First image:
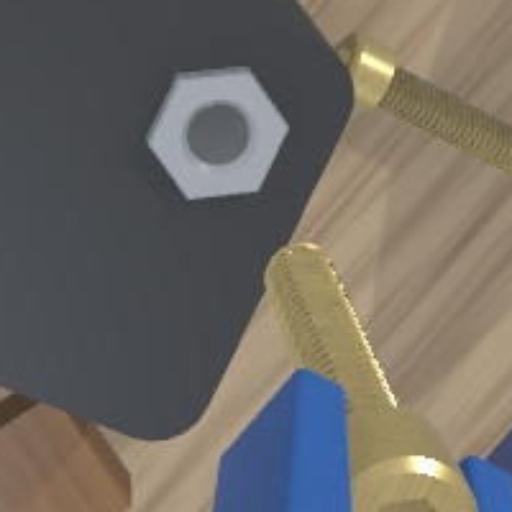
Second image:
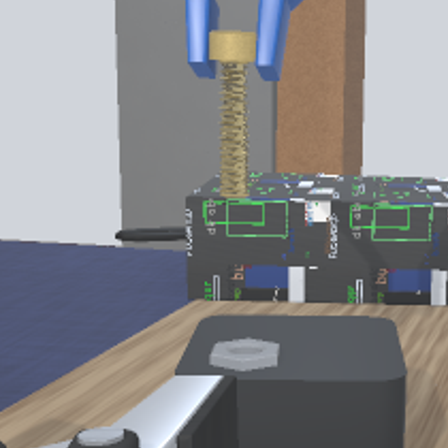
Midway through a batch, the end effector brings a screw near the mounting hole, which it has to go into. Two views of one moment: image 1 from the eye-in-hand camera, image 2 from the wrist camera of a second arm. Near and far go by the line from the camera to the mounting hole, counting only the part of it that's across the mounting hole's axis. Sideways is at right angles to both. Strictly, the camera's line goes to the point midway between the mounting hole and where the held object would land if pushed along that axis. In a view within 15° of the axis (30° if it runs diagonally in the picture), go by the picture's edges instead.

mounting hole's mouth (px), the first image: (219, 137)
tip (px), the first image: (299, 274)
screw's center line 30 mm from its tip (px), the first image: (366, 440)
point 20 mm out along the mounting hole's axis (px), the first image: (239, 194)
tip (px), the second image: (234, 195)
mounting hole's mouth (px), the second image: (245, 348)
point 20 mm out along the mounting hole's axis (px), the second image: (245, 278)
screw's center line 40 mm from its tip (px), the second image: (233, 41)
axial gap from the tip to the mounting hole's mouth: 43.0 mm
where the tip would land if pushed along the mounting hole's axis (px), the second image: (235, 350)
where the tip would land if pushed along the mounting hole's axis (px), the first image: (241, 132)
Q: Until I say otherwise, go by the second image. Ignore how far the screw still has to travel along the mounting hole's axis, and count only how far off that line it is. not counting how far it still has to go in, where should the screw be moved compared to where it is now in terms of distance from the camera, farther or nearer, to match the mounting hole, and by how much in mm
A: farther, 1.7 mm
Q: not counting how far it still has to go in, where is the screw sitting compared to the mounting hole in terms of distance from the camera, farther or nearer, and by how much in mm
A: nearer, 1.7 mm
